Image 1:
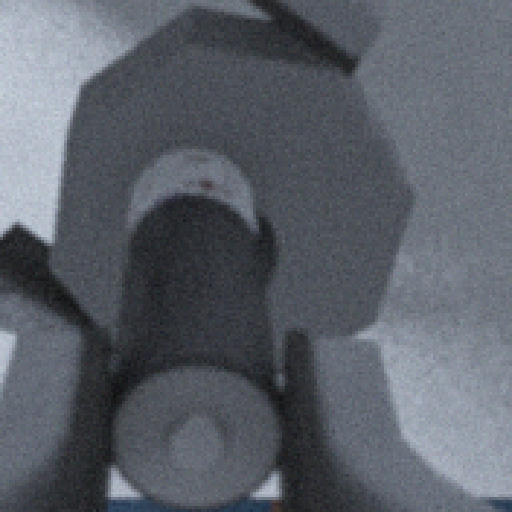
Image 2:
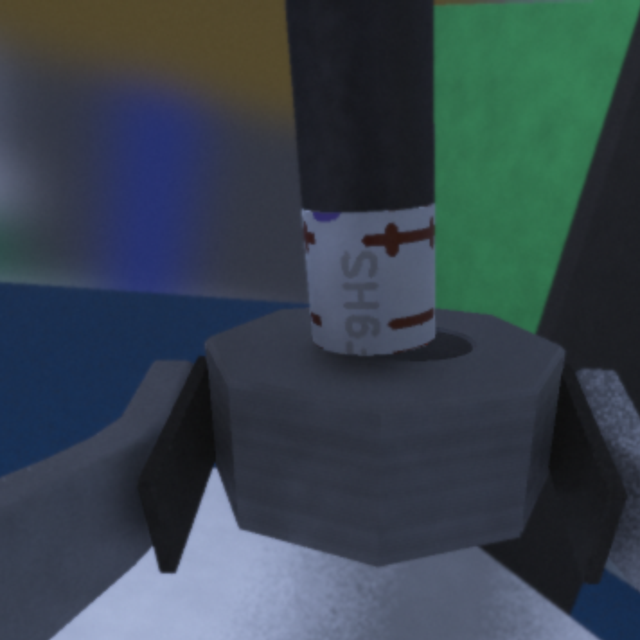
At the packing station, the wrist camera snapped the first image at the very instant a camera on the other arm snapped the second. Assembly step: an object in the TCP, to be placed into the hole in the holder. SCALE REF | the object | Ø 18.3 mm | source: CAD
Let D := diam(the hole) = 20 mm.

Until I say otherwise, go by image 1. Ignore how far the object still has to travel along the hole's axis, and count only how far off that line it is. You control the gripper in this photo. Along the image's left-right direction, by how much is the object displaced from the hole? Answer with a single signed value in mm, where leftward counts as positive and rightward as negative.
+3.8 mm
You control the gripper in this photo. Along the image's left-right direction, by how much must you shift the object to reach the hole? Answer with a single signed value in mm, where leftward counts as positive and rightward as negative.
-3.8 mm
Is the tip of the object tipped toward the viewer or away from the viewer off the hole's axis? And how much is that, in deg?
3° away
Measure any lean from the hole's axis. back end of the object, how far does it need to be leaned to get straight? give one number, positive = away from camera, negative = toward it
+3°
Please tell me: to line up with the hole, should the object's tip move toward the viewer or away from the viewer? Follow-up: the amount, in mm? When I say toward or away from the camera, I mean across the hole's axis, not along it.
9.3 mm away
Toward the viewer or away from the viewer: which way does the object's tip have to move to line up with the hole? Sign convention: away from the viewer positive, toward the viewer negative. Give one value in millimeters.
9.3
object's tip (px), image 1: (191, 208)
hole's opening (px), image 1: (215, 257)
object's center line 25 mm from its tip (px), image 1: (193, 275)
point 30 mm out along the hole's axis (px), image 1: (216, 356)
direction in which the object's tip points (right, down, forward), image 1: [-0.01, -0.53, 0.85]
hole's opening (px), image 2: (410, 341)
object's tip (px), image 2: (374, 338)
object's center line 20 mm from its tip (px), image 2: (368, 197)
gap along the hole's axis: 2.6 mm
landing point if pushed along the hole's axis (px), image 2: (373, 355)
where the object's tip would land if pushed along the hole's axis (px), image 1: (191, 201)
